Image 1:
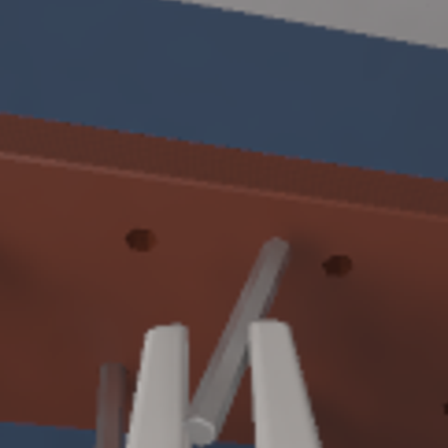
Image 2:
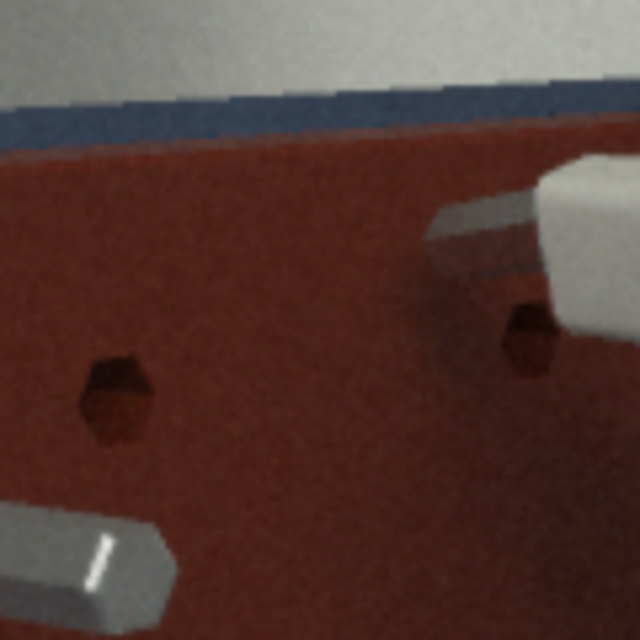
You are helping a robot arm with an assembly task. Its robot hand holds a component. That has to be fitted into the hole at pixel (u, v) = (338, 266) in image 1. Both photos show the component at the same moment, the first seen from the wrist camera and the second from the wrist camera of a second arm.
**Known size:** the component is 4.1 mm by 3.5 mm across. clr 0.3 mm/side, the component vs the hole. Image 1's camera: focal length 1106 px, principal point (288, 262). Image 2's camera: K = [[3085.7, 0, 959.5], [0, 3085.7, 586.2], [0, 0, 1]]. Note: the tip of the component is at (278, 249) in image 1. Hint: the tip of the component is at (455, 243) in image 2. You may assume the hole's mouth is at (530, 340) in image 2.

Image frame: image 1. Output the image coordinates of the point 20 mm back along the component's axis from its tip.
(243, 329)
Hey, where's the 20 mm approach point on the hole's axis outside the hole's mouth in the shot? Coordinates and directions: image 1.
(354, 369)
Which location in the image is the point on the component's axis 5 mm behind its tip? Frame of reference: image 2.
(501, 235)
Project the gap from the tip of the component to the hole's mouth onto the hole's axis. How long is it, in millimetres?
5.3 mm
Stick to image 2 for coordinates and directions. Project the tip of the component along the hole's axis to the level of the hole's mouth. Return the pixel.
(381, 239)
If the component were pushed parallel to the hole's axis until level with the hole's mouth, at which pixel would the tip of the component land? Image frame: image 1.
(275, 223)
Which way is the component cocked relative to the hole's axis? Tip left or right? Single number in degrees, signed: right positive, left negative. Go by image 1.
14
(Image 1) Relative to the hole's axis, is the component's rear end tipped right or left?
left
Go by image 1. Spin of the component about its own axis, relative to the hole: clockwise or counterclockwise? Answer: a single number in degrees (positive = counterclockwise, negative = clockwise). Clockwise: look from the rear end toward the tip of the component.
-8
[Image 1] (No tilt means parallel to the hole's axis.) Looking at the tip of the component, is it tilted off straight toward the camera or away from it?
Away
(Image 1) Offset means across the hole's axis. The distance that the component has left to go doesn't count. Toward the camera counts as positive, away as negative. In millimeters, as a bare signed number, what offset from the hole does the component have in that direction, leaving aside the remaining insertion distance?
9.8
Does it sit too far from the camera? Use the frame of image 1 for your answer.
No.
